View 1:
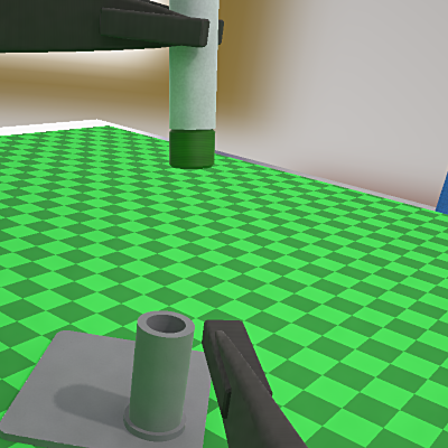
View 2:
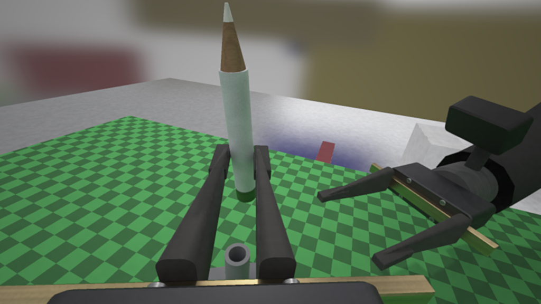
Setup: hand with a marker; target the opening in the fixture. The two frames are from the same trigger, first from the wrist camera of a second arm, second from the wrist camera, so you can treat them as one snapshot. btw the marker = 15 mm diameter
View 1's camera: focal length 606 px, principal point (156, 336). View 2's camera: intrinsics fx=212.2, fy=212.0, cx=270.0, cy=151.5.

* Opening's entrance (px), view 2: (237, 253)

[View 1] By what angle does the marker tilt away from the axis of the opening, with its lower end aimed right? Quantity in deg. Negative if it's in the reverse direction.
6

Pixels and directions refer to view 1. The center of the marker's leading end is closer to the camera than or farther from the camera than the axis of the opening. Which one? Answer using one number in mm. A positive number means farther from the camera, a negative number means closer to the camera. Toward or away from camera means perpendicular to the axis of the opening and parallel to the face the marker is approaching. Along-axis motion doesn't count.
-7.5

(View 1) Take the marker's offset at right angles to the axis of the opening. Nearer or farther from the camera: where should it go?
farther
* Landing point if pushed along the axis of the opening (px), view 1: (171, 333)

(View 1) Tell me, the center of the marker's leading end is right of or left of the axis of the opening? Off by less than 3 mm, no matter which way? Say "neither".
neither

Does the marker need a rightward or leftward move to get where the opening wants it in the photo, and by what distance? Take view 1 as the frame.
Leftward, 2.4 mm
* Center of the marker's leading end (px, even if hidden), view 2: (246, 195)
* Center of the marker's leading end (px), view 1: (191, 166)
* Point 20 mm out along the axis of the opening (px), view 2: (237, 238)
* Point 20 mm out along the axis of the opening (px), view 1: (171, 276)
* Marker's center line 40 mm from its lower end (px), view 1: (193, 32)
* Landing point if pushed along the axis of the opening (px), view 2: (245, 249)
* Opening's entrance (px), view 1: (166, 323)
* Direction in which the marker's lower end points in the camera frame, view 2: [0.01, 0.81, 0.59]

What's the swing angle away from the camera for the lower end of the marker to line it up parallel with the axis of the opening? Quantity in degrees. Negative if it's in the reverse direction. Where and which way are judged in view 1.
6

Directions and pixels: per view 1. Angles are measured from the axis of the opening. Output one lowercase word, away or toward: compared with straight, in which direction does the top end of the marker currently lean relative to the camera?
away
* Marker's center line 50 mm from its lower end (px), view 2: (241, 141)

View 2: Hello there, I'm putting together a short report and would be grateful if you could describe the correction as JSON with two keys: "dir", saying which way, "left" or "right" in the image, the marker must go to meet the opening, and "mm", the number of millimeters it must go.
{"dir": "left", "mm": 7.1}
